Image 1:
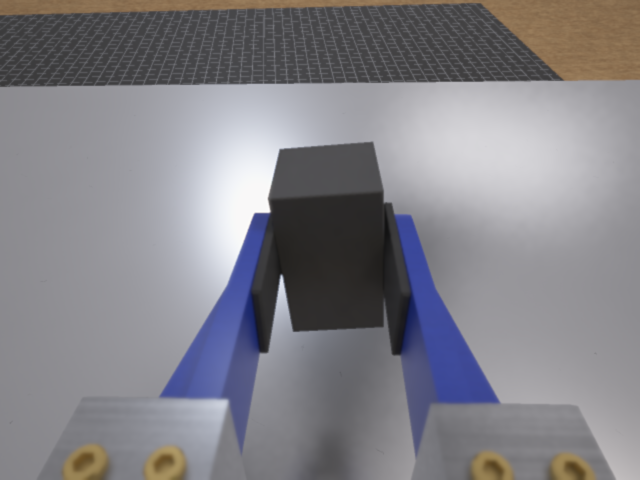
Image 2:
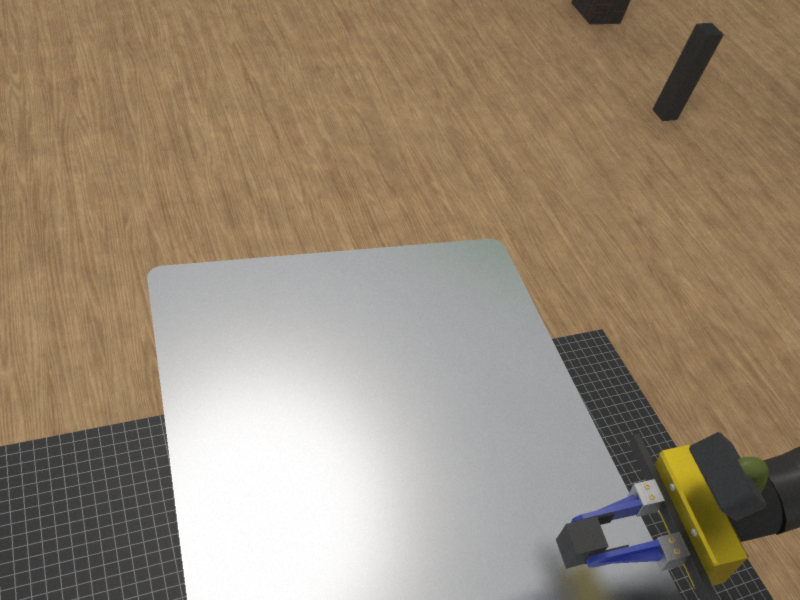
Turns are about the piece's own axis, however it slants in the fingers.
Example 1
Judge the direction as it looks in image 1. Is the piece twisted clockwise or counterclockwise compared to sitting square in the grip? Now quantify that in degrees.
Counterclockwise, 5 degrees
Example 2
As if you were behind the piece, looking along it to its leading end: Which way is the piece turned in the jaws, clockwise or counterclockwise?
Counterclockwise
